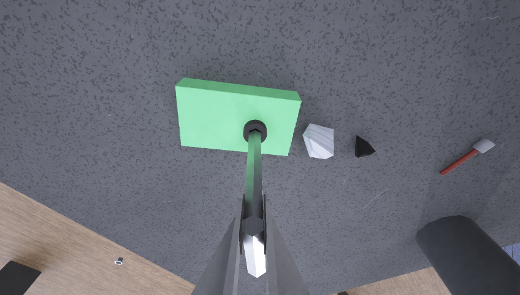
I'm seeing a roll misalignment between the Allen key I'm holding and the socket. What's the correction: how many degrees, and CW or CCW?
10° CW
